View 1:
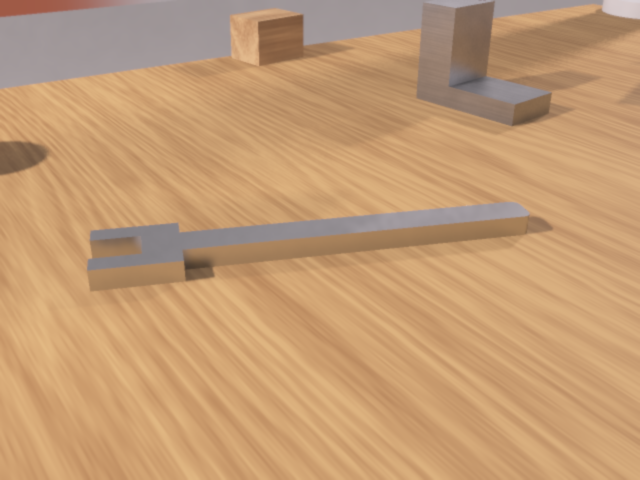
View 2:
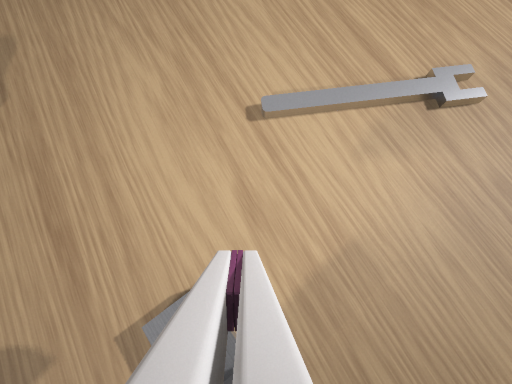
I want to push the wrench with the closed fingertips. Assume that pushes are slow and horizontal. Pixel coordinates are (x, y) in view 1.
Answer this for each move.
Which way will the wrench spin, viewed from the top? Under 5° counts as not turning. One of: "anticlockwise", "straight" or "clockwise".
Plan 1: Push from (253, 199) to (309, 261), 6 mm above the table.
anticlockwise
